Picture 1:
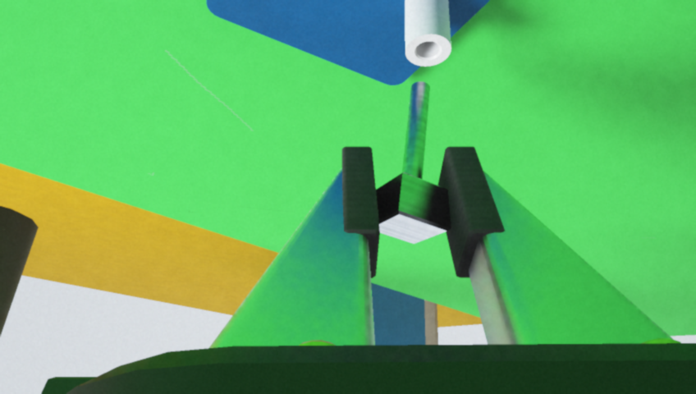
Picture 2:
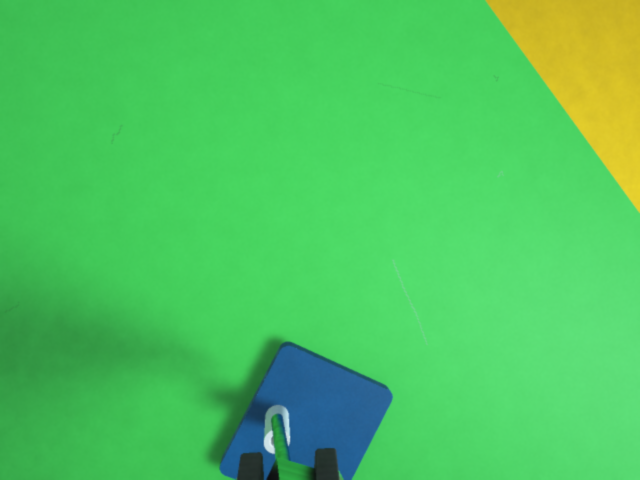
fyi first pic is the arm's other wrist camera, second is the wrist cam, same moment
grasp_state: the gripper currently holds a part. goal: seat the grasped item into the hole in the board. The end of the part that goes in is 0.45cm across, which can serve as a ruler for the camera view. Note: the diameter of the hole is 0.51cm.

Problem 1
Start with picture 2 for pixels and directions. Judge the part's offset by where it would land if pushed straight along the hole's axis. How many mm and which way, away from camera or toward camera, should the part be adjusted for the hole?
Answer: 10 mm away from the camera.

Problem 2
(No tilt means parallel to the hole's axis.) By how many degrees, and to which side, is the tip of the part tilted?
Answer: 5.5° to the left

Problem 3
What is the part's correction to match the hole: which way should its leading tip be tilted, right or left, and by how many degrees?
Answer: Right, 5.5 degrees
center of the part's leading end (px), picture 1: (420, 87)
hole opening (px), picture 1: (428, 51)
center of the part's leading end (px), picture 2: (277, 419)
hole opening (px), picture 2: (277, 441)
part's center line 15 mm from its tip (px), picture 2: (281, 449)
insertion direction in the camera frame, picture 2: [-0.15, -0.05, 0.99]
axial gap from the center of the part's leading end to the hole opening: 2 mm
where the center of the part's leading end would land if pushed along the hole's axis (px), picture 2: (277, 415)
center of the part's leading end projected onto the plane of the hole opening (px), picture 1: (420, 80)

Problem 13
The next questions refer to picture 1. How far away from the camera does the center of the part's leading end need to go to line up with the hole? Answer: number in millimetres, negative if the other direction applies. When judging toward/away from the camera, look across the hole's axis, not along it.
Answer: -10

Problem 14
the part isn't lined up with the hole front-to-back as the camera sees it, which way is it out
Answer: back, away from the camera
